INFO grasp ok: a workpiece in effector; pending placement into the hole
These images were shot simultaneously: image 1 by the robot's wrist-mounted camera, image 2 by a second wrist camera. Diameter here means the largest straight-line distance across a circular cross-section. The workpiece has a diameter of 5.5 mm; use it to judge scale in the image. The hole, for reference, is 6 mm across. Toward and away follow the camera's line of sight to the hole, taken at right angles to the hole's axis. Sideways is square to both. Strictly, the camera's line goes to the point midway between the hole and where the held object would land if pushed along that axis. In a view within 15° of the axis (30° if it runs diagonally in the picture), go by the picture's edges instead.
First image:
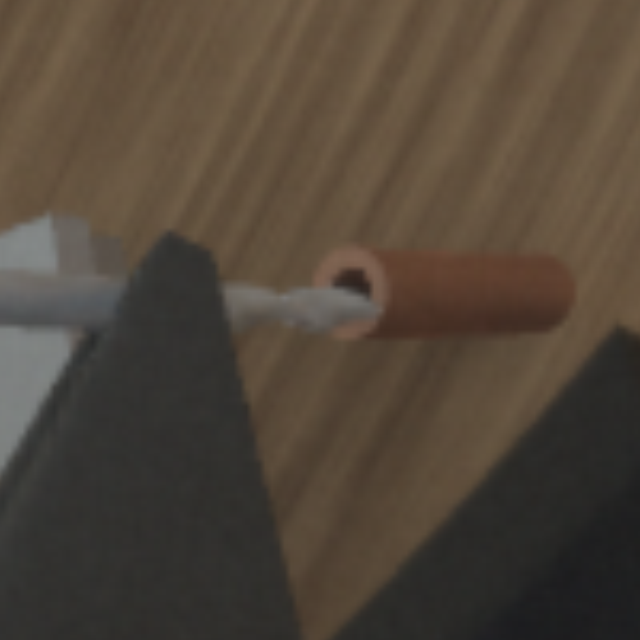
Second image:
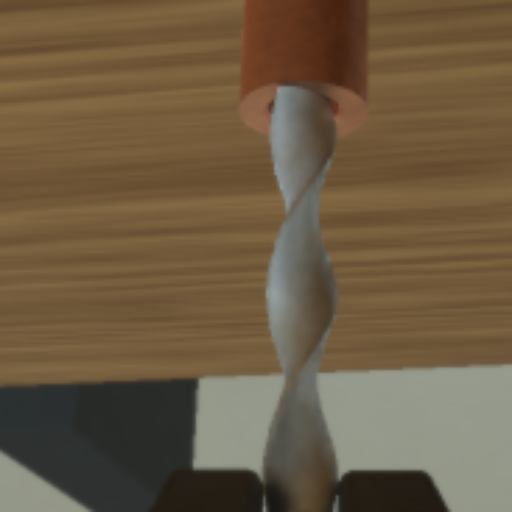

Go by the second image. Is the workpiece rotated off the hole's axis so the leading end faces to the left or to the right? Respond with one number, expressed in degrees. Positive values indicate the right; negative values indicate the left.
-1
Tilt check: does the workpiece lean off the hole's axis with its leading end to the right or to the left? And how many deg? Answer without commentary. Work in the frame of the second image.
1° left
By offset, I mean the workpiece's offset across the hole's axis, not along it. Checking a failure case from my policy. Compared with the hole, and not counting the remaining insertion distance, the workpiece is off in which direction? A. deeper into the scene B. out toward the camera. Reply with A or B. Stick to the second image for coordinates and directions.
B
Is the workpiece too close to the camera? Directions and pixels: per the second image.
Yes.
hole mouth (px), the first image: x=348, y=293
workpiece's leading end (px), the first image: x=361, y=310
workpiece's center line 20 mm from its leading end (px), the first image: x=235, y=309
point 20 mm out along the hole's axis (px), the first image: x=224, y=288
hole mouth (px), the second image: x=303, y=112
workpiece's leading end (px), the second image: x=304, y=97
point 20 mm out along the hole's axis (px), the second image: x=298, y=341
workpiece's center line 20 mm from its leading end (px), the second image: x=301, y=331
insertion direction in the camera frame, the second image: [0.01, -0.87, 0.50]
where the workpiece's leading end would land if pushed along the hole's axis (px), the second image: x=304, y=96
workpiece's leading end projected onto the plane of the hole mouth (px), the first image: x=362, y=310
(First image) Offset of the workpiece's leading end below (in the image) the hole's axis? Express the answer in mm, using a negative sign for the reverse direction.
2.0
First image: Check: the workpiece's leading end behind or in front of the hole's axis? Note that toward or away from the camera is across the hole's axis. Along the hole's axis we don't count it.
in front
